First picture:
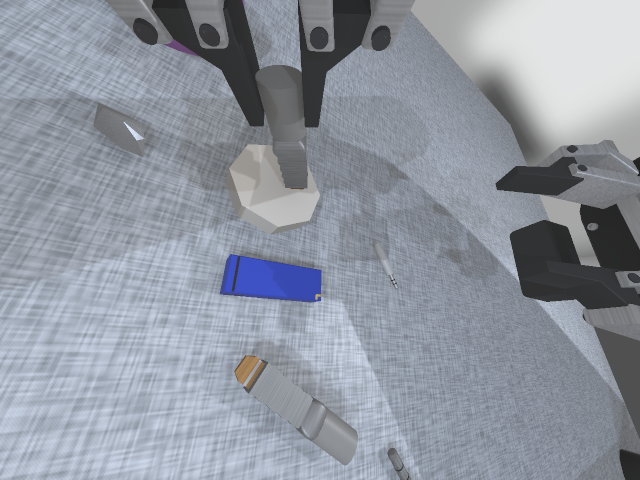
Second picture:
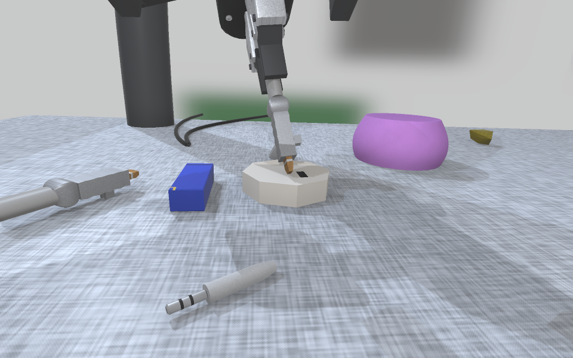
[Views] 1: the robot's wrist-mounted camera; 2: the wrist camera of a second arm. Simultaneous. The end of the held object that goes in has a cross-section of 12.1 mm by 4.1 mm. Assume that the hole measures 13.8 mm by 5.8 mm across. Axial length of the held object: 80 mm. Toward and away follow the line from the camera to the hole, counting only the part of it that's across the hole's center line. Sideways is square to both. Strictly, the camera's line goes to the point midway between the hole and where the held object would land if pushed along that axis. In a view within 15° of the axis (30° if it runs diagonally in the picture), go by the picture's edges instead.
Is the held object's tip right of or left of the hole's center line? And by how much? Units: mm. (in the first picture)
Right, 7.2 mm

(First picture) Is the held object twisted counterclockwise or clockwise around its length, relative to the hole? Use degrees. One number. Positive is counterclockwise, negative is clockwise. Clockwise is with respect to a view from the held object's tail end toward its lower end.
0

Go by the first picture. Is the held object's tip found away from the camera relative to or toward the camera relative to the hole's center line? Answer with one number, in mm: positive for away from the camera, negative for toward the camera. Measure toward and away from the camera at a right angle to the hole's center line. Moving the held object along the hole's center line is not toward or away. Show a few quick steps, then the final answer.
The first picture: lower end at (297, 187), hole at (292, 176)
The second picture: lower end at (290, 172), hole at (302, 174)
Let g be the gap along the axis, d the offset away from the first picture's camera, and s the offset to the right in the first picture
s ≈ 7.2 mm
In the first picture it looks -3.4 mm out along the axis: 0.68 g + 0.73 d - 0.02 s = -3.4
In the second picture it looks 0.7 mm out along the axis: 0.96 g - 0.08 d - 0.28 s = 0.7
Solving: g = 2.3 mm, d = -6.6 mm
Answer: -6.6

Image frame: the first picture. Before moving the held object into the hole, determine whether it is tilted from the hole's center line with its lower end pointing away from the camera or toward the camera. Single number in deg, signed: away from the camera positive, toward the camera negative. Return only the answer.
23

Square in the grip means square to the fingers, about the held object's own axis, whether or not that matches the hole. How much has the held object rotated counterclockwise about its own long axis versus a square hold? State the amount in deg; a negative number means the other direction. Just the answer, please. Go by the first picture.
0

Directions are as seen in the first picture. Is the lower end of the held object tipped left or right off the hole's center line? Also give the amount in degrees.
Right, 22°

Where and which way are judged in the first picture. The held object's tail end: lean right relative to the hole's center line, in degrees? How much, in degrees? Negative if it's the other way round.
-22
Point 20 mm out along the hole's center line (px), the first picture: (305, 160)
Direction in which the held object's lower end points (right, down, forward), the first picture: [-0.02, 0.23, 0.97]
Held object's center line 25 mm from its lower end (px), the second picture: (283, 138)
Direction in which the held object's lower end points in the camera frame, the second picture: [0.18, 0.97, -0.17]
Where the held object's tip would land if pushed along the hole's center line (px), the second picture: (289, 175)
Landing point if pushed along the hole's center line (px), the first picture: (296, 189)

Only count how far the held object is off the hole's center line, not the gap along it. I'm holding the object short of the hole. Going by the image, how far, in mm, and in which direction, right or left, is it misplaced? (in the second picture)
8.3 mm, left

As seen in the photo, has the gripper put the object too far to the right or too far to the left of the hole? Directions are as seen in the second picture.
It has put it too far to the left.

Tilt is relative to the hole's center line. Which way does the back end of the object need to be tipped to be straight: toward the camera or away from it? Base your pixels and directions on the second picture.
The back end needs to be tipped toward the camera.

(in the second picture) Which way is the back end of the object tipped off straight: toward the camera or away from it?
The back end is tipped away from the camera.
